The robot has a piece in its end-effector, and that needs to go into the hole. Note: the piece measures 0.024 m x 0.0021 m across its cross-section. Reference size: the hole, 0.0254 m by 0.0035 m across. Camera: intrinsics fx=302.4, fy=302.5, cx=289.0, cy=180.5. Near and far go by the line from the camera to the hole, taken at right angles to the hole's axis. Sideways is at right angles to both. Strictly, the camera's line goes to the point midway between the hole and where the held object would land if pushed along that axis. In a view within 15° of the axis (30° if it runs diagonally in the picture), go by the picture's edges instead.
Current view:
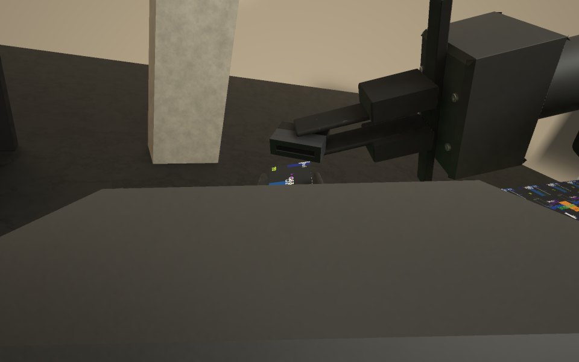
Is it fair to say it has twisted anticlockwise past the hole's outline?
Yes

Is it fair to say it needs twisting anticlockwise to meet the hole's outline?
No

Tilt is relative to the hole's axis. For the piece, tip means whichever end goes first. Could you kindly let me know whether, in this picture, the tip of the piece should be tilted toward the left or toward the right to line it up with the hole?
The tip should be tilted toward the right.

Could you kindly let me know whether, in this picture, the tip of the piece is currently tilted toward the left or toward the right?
The tip is tilted toward the left.

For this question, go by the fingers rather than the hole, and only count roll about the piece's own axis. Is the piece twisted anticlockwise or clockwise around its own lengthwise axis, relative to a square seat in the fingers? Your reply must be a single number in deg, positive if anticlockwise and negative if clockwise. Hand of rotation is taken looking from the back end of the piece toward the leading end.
8

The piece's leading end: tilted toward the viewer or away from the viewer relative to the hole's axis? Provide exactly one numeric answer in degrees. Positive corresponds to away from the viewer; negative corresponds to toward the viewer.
9

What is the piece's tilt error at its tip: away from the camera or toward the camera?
The tip is off by 9° away from the camera.

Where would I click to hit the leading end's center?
[290, 165]

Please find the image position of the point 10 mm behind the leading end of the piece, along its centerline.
[290, 175]

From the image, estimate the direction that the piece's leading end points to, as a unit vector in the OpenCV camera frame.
[-0.01, -0.64, 0.77]

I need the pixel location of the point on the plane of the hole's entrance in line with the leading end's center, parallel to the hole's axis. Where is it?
[297, 152]
